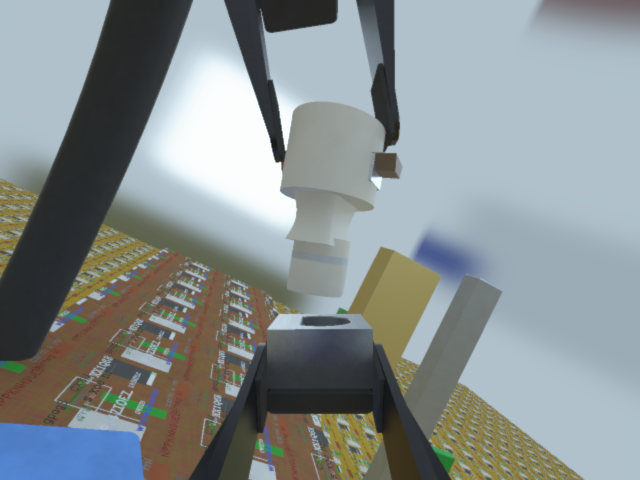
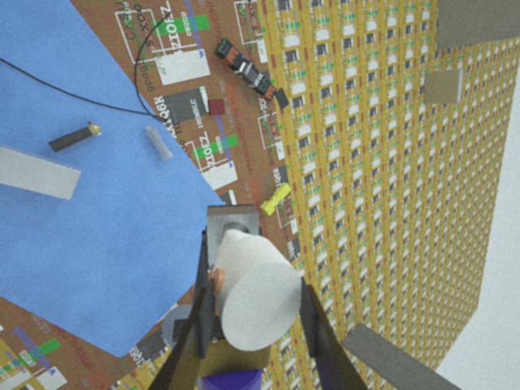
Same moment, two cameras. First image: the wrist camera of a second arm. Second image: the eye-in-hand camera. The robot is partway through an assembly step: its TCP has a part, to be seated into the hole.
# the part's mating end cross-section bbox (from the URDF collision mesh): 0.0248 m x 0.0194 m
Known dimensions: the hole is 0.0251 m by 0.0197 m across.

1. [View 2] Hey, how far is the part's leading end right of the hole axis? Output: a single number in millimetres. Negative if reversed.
-2.9
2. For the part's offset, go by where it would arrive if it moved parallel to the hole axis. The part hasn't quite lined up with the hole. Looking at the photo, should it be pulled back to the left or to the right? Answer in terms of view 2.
It should be pulled back to the right.
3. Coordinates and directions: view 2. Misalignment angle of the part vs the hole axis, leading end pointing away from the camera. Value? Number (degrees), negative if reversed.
-3
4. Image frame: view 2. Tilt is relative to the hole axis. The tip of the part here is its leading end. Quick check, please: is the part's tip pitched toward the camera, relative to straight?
Yes
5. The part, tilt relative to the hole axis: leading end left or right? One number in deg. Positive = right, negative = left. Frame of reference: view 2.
-9
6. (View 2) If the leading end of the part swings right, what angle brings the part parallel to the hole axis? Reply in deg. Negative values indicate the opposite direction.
9
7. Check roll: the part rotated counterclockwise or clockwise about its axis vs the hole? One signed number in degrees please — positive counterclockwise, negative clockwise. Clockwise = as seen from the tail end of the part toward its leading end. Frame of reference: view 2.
-21
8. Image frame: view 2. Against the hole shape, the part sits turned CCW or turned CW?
CW
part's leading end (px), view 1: (312, 291)
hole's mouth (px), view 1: (319, 320)
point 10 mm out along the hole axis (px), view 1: (319, 295)
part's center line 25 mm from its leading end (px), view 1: (322, 230)
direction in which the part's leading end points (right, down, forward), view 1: [-0.16, 0.99, -0.04]
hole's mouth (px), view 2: (233, 239)
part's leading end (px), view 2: (230, 246)
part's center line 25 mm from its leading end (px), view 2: (239, 263)
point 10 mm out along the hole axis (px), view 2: (234, 244)
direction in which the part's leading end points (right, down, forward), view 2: [-0.32, -0.24, 0.92]
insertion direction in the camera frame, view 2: [-0.16, -0.22, 0.96]
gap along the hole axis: 11.6 mm
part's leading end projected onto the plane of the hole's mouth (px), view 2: (229, 239)
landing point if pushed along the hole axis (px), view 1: (312, 320)
